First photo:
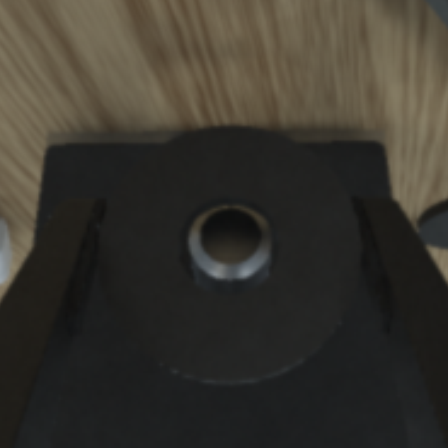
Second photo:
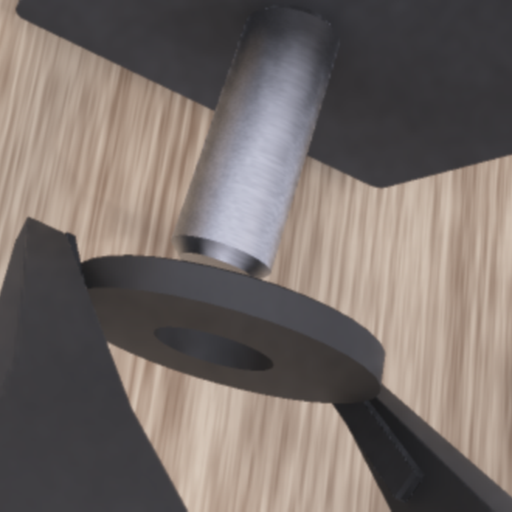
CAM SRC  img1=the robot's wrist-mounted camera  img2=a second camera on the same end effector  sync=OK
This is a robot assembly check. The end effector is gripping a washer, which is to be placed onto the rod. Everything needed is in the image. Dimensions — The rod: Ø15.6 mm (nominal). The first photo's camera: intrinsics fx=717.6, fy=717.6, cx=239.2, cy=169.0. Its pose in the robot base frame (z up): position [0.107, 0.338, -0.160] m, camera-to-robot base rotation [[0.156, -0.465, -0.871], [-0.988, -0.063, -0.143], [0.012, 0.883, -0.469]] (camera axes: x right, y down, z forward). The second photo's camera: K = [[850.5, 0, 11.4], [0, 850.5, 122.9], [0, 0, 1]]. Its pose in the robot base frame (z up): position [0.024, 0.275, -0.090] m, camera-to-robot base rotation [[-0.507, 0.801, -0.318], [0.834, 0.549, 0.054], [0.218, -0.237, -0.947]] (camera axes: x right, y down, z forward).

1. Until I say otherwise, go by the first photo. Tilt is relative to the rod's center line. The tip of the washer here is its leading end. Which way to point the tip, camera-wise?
Toward the camera.
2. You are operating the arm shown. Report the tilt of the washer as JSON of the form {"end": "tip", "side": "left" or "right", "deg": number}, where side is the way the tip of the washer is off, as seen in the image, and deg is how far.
{"end": "tip", "side": "right", "deg": 2}
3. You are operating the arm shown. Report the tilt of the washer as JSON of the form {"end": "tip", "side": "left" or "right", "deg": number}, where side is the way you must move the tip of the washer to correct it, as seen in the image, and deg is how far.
{"end": "tip", "side": "left", "deg": 2}
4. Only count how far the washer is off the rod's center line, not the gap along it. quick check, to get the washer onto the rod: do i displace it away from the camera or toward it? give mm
away from the camera, 6.4 mm
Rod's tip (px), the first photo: (230, 235)
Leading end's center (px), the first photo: (230, 251)
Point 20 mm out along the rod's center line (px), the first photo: (229, 187)
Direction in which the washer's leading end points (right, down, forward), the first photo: [0.03, 0.37, 0.93]
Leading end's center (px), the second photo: (219, 317)
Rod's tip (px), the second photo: (216, 268)
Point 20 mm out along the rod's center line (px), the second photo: (175, 396)
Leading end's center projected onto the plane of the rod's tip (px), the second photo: (235, 265)
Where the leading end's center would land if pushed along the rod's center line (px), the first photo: (230, 268)
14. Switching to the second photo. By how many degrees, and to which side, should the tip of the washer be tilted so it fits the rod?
4° to the right
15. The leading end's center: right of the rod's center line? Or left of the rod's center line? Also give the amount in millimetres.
2.6 mm right
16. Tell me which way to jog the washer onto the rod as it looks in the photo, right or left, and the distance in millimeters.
Left, 2.6 millimeters
